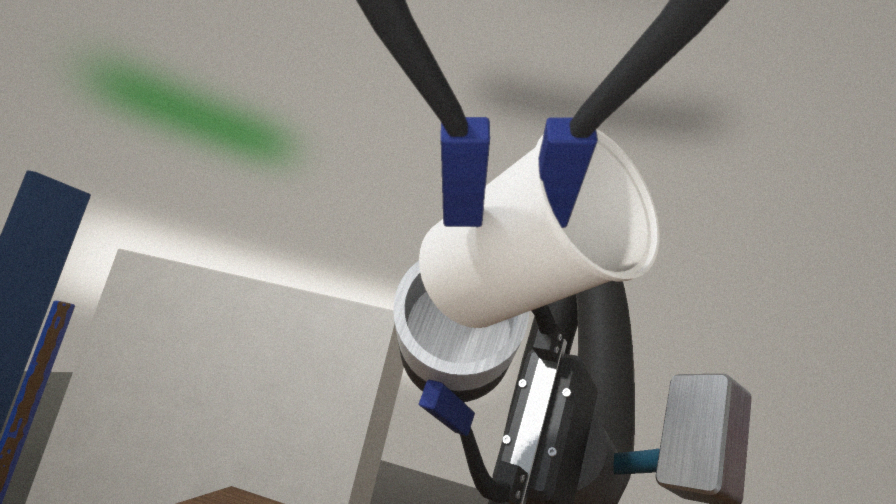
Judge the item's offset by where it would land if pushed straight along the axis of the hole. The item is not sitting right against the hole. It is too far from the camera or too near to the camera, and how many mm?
Too far from the camera, by 4.8 mm.
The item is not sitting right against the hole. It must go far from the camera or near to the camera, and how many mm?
Near to the camera, by 4.8 mm.
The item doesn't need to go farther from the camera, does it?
No, it doesn't.
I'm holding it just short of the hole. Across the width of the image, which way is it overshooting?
To the right.
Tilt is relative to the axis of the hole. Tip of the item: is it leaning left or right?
Left.
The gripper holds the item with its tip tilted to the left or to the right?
The tip is tilted to the left.
